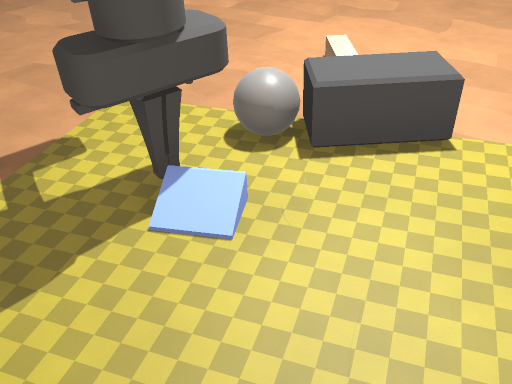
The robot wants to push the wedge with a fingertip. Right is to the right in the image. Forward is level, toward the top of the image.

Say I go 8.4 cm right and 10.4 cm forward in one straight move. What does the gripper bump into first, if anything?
The ball
